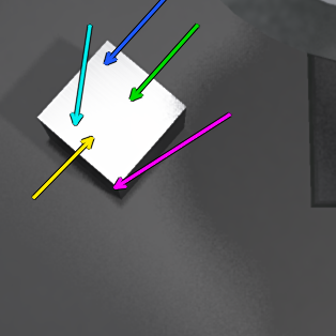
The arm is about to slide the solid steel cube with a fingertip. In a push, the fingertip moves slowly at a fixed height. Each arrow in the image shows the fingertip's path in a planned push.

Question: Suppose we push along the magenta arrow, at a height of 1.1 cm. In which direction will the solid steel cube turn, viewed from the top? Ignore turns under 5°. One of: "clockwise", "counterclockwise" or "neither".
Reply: clockwise
